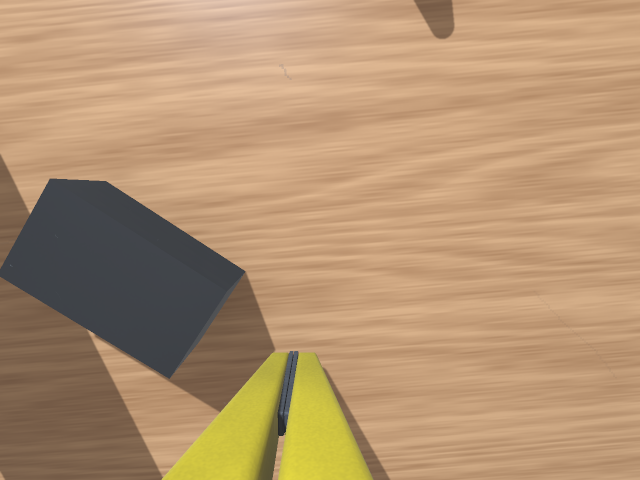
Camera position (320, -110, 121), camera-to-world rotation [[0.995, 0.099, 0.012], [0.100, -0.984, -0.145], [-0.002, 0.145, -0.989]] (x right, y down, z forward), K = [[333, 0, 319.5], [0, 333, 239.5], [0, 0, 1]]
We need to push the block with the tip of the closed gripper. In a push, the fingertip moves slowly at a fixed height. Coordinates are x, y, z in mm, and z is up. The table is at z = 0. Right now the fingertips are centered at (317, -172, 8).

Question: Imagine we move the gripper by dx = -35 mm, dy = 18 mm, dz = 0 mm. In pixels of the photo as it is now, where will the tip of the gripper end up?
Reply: (199, 302)

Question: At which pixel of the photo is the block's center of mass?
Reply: (135, 272)

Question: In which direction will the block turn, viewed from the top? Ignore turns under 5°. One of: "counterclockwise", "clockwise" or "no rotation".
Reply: no rotation

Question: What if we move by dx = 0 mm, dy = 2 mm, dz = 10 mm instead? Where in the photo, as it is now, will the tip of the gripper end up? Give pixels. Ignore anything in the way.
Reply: (292, 368)

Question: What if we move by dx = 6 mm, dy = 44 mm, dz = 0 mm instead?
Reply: (322, 242)

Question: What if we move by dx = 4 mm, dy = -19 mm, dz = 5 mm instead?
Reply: (298, 417)
